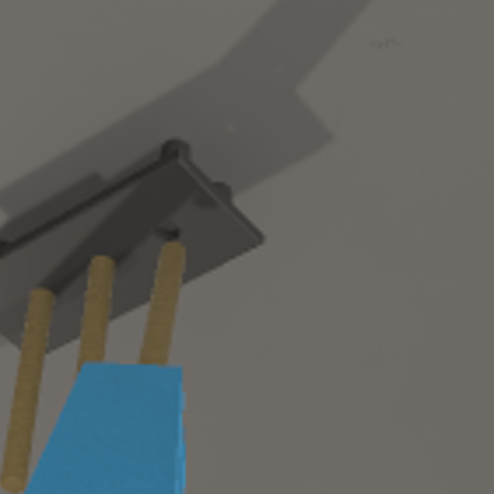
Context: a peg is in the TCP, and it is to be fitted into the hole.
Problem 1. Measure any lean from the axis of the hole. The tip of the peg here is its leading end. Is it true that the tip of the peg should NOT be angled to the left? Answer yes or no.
no

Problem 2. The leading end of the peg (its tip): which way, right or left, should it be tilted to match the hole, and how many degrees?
Left, 3°

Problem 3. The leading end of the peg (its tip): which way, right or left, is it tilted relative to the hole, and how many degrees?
Right, 3°

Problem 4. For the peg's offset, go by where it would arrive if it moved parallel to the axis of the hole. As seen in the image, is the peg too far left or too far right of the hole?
Too far right

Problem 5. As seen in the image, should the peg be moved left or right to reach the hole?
Left

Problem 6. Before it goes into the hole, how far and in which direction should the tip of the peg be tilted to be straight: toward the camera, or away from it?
15° toward the camera

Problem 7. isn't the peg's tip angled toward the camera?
no
